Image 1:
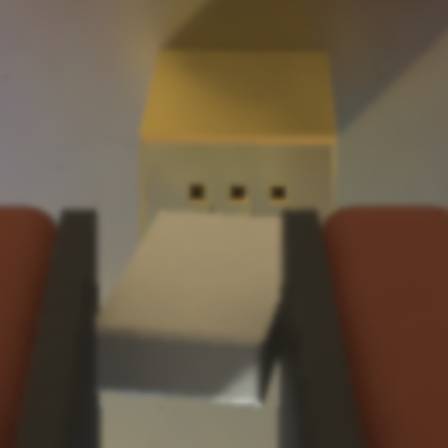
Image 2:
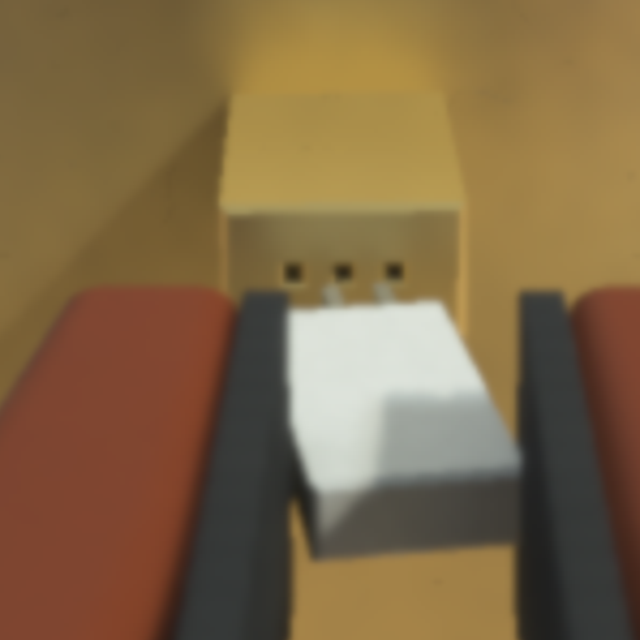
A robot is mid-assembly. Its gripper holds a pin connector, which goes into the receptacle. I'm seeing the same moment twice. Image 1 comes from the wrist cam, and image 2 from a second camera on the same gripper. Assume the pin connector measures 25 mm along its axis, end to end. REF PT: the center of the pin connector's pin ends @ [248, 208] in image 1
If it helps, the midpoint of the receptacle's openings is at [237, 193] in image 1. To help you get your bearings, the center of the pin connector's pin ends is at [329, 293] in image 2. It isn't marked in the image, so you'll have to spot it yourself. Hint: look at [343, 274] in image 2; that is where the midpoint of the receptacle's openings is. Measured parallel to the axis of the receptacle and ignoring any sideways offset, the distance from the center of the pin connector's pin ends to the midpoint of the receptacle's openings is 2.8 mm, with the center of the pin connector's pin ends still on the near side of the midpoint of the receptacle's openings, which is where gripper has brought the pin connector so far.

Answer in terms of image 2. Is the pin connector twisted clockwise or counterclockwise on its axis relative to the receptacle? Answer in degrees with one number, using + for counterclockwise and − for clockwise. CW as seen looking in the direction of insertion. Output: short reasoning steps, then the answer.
Across its tip, its midline runs from [271, 297] to [387, 290]
Matched to the receptacle, that would run from [271, 297] to [387, 290]
So it's rolled about 0°
So: 0
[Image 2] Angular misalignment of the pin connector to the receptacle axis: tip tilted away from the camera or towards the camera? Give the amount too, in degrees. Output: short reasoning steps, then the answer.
Tip at [329, 293]
20 mm back along its center line: [400, 467]
If it were straight, that would be at [334, 463]
The difference has a component of 9.2 px away from the camera
At about 22.22 px/mm, that's 9.2 / 22.22 = 0.4 mm
Its back end leans asin(0.4 / 20) = 1° that way, so its tip points towards the camera
So: Towards, 1°
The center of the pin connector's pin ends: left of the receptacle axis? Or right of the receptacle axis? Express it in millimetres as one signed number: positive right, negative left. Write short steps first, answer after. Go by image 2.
Tip at [329, 293], receptacle at [343, 274]
Gap along the axis ≈ 2.8 mm
Pushed straight in, it lands at [329, 274]
Its miss has a component of 14.6 px left
Scale that way ≈ 19.7 px/mm
Offset = 14.6 / 19.7 = 0.7 mm
So: -0.7
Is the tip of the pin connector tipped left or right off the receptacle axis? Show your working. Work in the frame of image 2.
Tip at [329, 293]
20 mm back along its center line: [400, 467]
If it were straight, that would be at [334, 463]
The difference has a component of 65.0 px right
At about 24.18 px/mm, that's 65.0 / 24.18 = 2.7 mm
Its back end leans asin(2.7 / 20) = 8° that way, so its tip points left
So: Left
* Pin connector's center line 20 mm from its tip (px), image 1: [192, 331]
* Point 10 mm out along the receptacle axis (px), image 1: [234, 250]
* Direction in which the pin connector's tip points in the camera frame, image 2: [-0.18, -0.29, 0.94]
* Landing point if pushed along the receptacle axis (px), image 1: [249, 193]
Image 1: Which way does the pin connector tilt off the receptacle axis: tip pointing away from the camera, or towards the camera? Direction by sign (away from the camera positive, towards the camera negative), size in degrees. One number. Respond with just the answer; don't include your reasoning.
1
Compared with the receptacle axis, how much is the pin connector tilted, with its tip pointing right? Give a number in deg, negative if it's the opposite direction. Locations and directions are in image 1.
8
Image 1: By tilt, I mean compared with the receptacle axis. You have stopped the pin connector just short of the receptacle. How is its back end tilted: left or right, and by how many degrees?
Left, 8°
